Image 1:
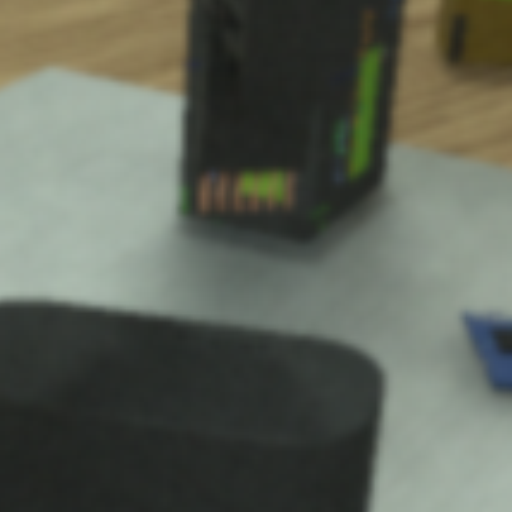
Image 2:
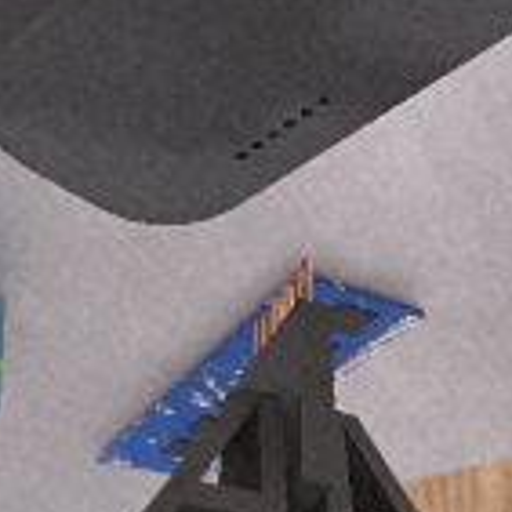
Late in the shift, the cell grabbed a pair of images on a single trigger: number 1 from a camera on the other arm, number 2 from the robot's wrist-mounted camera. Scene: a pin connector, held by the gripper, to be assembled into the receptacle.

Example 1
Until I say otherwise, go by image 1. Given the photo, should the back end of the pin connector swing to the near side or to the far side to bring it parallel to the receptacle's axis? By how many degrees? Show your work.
Leading end at (245, 208)
10 mm back along its center line: (251, 144)
If it were straight, that would be at (250, 142)
The difference has a component of 2.0 px to the near side
At about 2.29 px/mm, that's 2.0 / 2.29 = 0.9 mm
Its back end leans asin(0.9 / 10) = 5° that way, so its leading end points to the far side
Answer: Far side, 5 degrees
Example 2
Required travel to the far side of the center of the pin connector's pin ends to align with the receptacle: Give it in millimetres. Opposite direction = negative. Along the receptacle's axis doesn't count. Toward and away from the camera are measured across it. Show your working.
Image 1: leading end at (245, 208), receptacle at (222, 341)
Image 2: leading end at (282, 293), receptacle at (282, 130)
Let g be the gap along the axis, d the offset away from image 1's camera, and s the offset to the right in image 1
s ≈ 2.1 mm
In image 1 it looks 19.6 mm out along the axis: 0.91 g + 0.42 d = 19.6
In image 2 it looks -2.1 mm across the axis (right is positive): 0.71 d - 0.7 s = -2.1
Solving: g = 21.9 mm, d = -0.9 mm
Answer: 0.9
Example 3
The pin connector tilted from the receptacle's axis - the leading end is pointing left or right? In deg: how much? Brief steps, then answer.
Leading end at (245, 208)
10 mm back along its center line: (251, 144)
If it were straight, that would be at (250, 142)
The difference has a component of 1.7 px right
At about 6.93 px/mm, that's 1.7 / 6.93 = 0.2 mm
Its back end leans asin(0.2 / 10) = 1° that way, so its leading end points left
Answer: Left, 1 degree
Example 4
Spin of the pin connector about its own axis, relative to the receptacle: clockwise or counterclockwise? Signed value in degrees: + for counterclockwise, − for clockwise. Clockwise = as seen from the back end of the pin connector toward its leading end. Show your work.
Across its leading end, its midline runs from (201, 210) to (288, 206)
Matched to the receptacle, that would run from (201, 201) to (289, 215)
So it's rolled about 26° counterclockwise
Answer: 26
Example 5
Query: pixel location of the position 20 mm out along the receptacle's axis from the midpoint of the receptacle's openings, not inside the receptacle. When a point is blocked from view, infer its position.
(230, 218)
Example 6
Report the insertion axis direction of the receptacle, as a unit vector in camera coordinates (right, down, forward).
[-0.04, 0.83, 0.55]
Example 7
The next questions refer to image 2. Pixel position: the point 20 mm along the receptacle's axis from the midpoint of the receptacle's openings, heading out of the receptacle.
(298, 270)
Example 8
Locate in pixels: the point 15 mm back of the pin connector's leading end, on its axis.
(283, 415)
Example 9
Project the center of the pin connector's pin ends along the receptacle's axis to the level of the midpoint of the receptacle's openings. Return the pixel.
(265, 137)
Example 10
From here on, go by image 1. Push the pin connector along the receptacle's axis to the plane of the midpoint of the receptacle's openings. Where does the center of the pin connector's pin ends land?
(235, 344)
